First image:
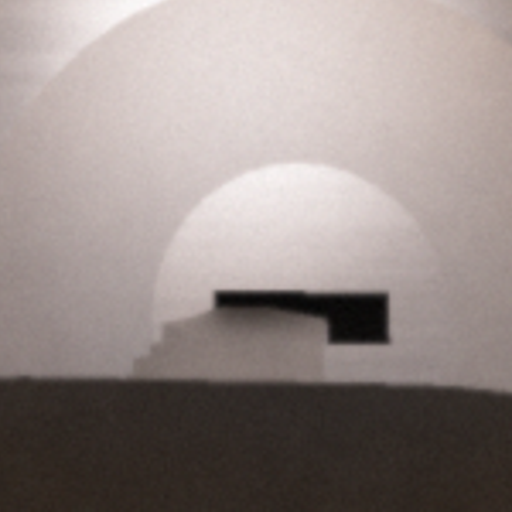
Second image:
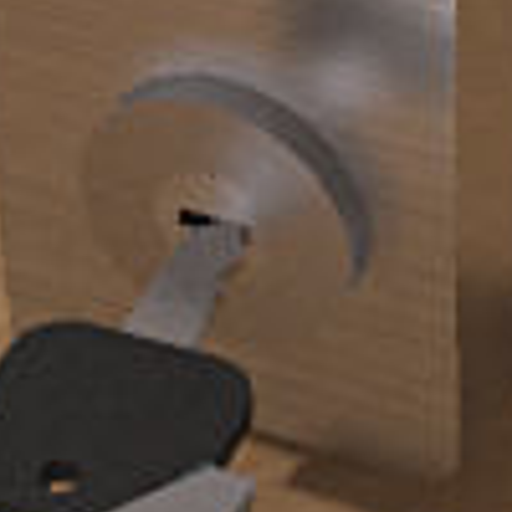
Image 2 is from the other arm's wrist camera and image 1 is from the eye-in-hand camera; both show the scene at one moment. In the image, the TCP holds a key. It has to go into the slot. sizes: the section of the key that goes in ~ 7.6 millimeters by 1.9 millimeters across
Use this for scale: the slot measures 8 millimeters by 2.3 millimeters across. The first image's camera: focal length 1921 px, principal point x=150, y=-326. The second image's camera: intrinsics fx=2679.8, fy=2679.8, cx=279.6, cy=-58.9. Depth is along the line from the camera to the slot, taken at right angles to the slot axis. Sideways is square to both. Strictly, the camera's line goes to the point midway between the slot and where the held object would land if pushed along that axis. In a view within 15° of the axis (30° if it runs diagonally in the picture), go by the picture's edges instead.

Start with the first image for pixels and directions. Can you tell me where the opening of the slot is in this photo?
x=301, y=317
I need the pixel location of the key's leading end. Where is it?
x=243, y=328
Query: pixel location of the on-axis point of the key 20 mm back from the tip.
x=214, y=423
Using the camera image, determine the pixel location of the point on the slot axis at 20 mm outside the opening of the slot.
x=317, y=393
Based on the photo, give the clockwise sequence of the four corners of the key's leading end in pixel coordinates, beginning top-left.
x=218, y=306, x=268, y=307, x=269, y=350, x=219, y=350
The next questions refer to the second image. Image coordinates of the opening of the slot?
x=213, y=225
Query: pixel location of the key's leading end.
x=234, y=229
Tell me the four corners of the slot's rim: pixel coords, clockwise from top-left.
x=178, y=206, x=247, y=226, x=248, y=244, x=179, y=224
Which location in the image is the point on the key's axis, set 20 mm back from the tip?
x=152, y=351
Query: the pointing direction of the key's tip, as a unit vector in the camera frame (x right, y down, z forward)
[0.38, -0.51, 0.77]
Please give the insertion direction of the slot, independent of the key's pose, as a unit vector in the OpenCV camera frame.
[0.43, -0.52, 0.74]
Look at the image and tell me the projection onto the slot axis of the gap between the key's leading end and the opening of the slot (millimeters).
0.2
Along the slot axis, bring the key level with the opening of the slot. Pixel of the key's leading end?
x=235, y=228
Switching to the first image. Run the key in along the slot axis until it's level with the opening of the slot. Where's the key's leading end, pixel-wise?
x=243, y=328
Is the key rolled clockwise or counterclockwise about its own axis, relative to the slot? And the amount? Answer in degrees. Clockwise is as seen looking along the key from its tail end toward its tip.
0°
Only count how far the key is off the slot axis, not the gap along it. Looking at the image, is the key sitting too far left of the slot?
Yes
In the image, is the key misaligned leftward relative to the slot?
Yes
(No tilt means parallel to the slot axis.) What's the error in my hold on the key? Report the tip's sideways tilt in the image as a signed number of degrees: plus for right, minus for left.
3°
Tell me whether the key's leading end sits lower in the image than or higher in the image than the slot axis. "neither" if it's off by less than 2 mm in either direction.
neither
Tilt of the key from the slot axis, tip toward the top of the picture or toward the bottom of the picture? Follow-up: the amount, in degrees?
1° up
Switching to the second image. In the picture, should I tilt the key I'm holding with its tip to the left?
No
